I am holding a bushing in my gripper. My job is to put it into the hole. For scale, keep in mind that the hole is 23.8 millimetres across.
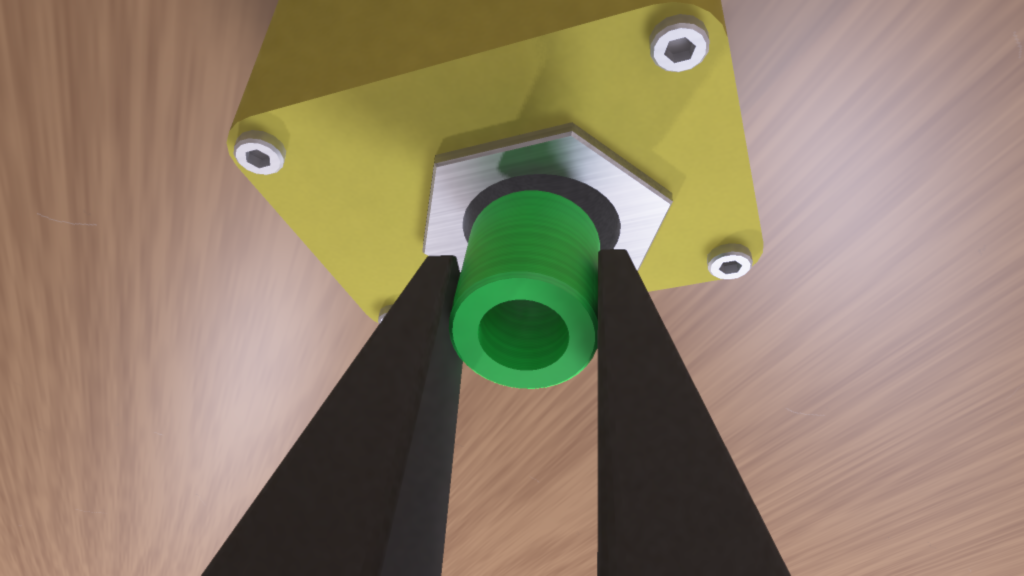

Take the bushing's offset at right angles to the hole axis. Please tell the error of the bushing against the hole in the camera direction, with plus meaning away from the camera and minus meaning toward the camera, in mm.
-2.4 mm

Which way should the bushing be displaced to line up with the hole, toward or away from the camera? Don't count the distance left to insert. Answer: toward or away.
away

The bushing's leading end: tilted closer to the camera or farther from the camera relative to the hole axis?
farther

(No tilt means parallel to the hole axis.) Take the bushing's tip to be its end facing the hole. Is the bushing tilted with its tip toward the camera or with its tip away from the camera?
It's tilted 17° with its tip away from the camera.

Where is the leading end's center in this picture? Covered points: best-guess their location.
[534, 247]

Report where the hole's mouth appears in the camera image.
[541, 230]

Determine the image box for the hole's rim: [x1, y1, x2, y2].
[462, 174, 620, 277]

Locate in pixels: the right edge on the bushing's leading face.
[599, 251]

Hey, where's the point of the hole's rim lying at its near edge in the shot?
[543, 174]

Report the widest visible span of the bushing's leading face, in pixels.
130

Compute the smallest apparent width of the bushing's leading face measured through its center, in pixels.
109

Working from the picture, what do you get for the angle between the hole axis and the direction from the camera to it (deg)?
49

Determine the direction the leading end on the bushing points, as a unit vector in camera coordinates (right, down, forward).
[0.09, -0.59, 0.80]

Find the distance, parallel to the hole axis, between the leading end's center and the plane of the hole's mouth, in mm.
5.5 mm

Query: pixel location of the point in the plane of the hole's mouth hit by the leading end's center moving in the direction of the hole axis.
[535, 219]
